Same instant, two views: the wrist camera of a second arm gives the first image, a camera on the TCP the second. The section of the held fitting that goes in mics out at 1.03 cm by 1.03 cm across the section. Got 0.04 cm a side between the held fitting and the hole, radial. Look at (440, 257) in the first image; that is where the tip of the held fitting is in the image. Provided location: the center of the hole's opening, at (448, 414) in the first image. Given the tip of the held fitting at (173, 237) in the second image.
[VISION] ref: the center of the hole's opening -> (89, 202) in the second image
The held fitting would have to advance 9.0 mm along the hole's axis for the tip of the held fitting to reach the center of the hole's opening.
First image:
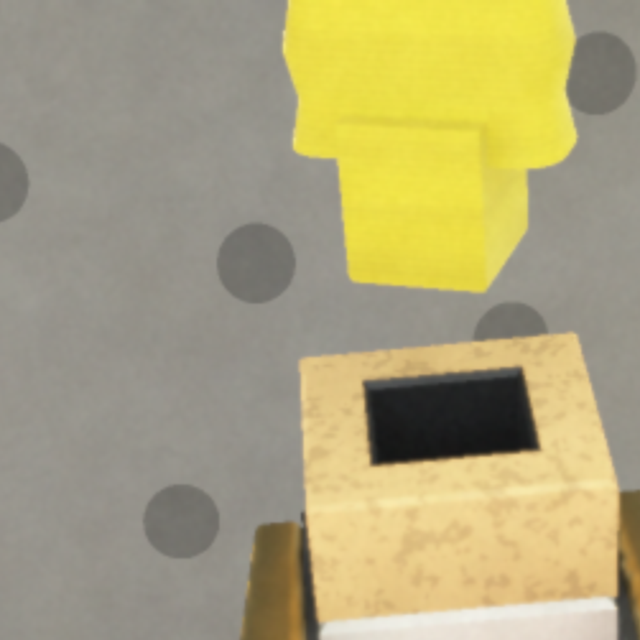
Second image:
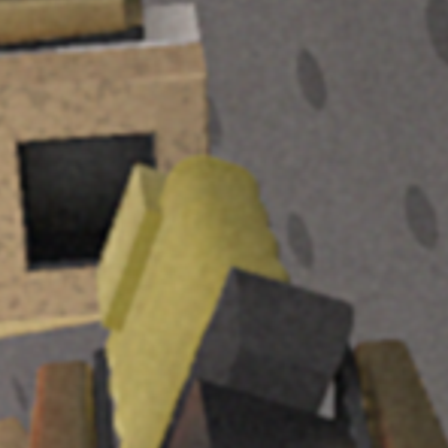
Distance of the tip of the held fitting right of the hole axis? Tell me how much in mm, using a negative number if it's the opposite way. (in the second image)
6.9
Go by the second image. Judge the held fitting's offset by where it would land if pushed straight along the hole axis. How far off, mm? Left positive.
-6.9 mm
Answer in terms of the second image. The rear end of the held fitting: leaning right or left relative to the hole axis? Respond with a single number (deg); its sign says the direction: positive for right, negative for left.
2
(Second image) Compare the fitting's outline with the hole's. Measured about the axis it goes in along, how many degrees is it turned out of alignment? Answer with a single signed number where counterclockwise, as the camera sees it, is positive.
-23 degrees
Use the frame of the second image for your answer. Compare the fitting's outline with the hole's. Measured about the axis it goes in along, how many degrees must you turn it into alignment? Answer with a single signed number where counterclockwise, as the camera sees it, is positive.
+23 degrees
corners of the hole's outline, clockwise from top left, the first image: (369, 383), (516, 369), (533, 448), (377, 462)
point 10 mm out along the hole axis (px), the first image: (442, 290)
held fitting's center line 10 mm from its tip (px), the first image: (431, 123)
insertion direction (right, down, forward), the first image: [0.09, 0.77, 0.63]
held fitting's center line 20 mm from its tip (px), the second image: (193, 327)
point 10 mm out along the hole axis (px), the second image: (91, 243)
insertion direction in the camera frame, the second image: [0.00, -0.47, 0.88]
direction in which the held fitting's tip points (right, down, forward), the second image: [-0.03, -0.46, 0.89]
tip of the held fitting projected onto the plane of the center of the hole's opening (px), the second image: (169, 201)
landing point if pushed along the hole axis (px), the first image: (446, 367)
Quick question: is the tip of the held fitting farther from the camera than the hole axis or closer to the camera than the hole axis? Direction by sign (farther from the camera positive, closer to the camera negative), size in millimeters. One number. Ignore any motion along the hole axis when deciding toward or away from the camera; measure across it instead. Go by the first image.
6.9
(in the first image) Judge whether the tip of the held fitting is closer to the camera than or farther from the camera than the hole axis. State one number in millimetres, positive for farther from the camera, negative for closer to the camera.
6.9
